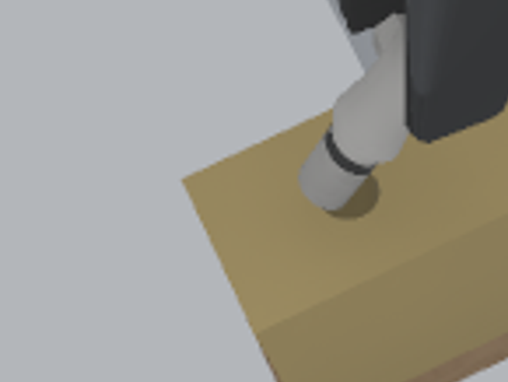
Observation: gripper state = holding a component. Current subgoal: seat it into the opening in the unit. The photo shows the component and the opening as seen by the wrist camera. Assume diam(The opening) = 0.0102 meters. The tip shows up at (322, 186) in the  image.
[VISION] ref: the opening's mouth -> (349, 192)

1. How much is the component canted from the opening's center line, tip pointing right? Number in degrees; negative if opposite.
-36.7

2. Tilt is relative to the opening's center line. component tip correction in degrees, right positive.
36.7
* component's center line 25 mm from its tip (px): (402, 81)
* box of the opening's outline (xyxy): [319, 167, 379, 218]
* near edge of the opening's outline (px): (356, 217)
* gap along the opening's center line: 4 mm
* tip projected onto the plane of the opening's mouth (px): (327, 201)
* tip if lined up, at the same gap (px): (345, 177)
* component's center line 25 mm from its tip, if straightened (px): (284, 66)
